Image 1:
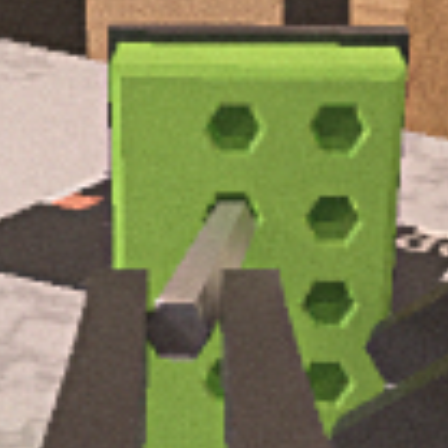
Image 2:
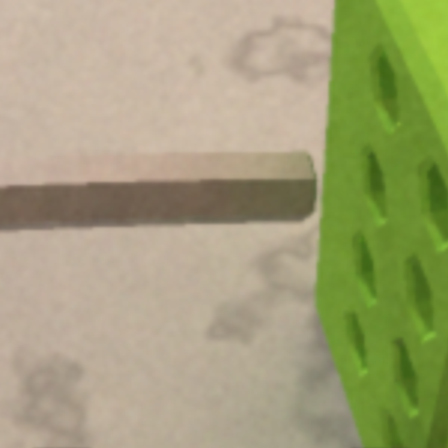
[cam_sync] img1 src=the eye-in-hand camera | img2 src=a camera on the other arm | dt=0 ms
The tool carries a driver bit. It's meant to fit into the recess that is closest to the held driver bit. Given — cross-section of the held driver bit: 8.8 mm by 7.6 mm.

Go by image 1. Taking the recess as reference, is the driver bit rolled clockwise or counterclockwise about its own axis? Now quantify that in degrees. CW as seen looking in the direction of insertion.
0°
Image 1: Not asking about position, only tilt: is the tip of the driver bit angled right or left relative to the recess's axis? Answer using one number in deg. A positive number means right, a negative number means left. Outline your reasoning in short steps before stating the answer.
Tip at (231, 224)
50 mm back along its center line: (197, 290)
If it were straight, that would be at (226, 345)
The difference has a component of 30.7 px left
At about 7.54 px/mm, that's 30.7 / 7.54 = 4.1 mm
Its tail end leans asin(4.1 / 50) = 5° that way, so its tip points right
Answer: 5
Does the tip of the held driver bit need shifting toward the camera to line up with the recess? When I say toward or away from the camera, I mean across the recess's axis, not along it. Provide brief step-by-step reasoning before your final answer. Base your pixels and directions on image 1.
Image 1: tip at (231, 224), recess at (232, 217)
Image 2: tip at (309, 187), recess at (373, 185)
Let g be the gap along the axis, d the offset away from image 1's camera, and s the offset to the right in image 1
s ≈ -0.1 mm
In image 1 it looks 1.0 mm out along the axis: 0.32 g + 0.95 d = 1.0
In image 2 it looks 7.5 mm out along the axis: 0.97 g + 0.19 d - 0.16 s = 7.5
Solving: g = 8.0 mm, d = -1.7 mm
Answer: no
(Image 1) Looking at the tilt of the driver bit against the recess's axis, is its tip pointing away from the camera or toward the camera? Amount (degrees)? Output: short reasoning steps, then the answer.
Tip at (231, 224)
50 mm back along its center line: (197, 290)
If it were straight, that would be at (226, 345)
The difference has a component of 51.5 px toward the camera
At about 6.87 px/mm, that's 51.5 / 6.87 = 7.5 mm
Its tail end leans asin(7.5 / 50) = 9° that way, so its tip points away from the camera
Answer: away, 9°
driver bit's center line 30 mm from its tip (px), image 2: (53, 192)
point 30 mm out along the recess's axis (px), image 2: (126, 229)
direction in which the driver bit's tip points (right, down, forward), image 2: [0.98, -0.06, 0.19]
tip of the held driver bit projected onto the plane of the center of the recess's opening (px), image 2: (374, 176)
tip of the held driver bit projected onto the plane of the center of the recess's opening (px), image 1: (232, 209)
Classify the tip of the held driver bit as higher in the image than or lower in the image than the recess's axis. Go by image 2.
higher
